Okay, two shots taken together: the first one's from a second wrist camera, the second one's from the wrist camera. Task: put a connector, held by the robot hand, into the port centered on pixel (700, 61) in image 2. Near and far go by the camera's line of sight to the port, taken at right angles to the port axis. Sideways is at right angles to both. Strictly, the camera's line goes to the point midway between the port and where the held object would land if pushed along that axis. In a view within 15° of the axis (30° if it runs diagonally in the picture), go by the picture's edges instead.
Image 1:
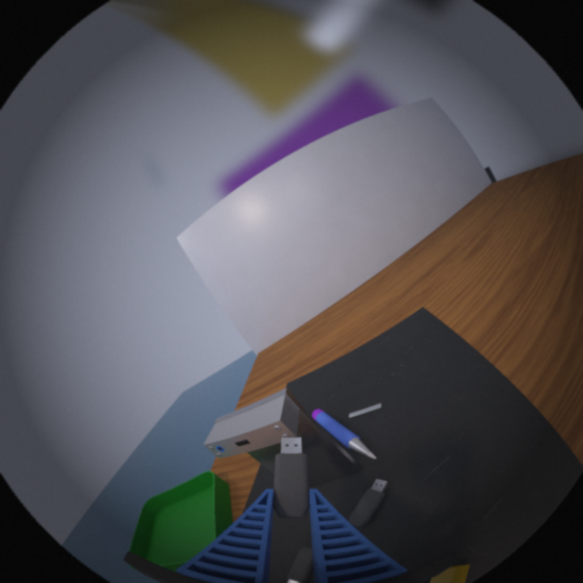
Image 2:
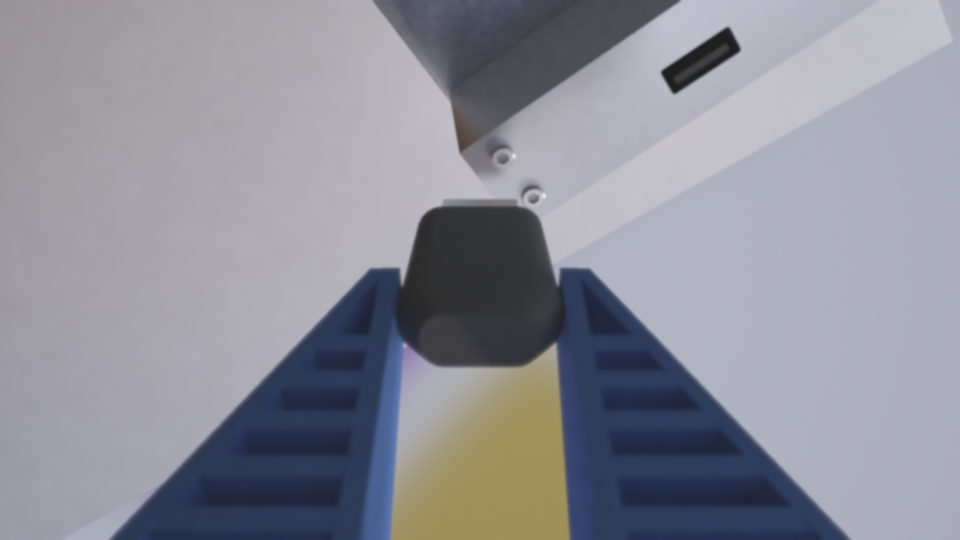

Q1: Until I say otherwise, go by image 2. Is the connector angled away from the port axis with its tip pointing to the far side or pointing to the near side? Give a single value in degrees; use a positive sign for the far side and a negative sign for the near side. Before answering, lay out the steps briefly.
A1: If it were straight, the connector would be seen about 29° from end-on
It's seen about 15° from end-on
Its back end leans 29 - 15 = 14° to the near side, so its tip points to the far side
So: +14
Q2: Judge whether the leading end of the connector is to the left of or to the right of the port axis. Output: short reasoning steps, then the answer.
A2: Tip at (480, 212), port at (700, 61)
Gap along the axis ≈ 8.1 mm
Pushed straight in, it lands at (475, 189)
Its miss has a component of 258.6 px left
Scale that way ≈ 6.17 px/mm
Offset = 258.6 / 6.17 = 41.9 mm
So: left
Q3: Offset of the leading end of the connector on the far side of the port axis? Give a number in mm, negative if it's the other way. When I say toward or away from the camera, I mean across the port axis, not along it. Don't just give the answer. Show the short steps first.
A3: Image 2: tip at (480, 212), port at (700, 61)
Image 1: tip at (291, 439), port at (242, 443)
Let g be the gap along the axis, d the offset away from image 2's camera, and s the offset to the right in image 2
s ≈ -41.9 mm
In image 2 it looks -7.6 mm out along the axis: 0.45 g + 0.84 d + 0.3 s = -7.6
In image 1 it looks -12.1 mm out along the axis: 0.81 g - 0.4 d + 0.43 s = -12.1
Solving: g = 8.1 mm, d = 1.6 mm
So: +1.6
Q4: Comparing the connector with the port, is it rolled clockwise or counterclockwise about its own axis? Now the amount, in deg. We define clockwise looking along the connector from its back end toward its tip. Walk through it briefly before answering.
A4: Across its tip, its midline runs from (442, 212) to (517, 212)
Matched to the port, that would run from (450, 232) to (510, 191)
So it's rolled about 35° clockwise
So: clockwise, 35°
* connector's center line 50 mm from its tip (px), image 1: (291, 515)
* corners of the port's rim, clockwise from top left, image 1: (234, 442), (246, 439), (251, 443), (238, 446)
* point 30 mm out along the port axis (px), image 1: (230, 474)
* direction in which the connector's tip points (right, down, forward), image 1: [0.00, -0.39, 0.92]
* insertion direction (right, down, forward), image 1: [0.09, -0.17, 0.98]
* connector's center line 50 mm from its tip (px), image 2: (480, 337)
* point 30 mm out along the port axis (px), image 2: (773, 135)
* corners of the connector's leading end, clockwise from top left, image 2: (442, 198), (517, 198), (516, 225), (443, 225)
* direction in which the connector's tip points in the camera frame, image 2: [0.00, -0.33, 0.94]
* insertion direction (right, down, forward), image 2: [-0.09, -0.53, 0.84]
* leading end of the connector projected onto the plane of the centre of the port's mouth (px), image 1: (292, 430)
